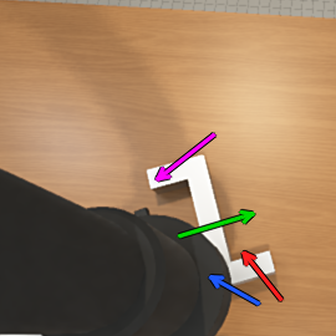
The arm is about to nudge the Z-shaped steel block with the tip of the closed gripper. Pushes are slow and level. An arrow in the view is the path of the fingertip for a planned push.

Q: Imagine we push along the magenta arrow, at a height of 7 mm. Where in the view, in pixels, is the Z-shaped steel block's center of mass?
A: [210, 221]

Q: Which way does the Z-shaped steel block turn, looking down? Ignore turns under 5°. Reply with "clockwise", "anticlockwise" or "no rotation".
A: anticlockwise
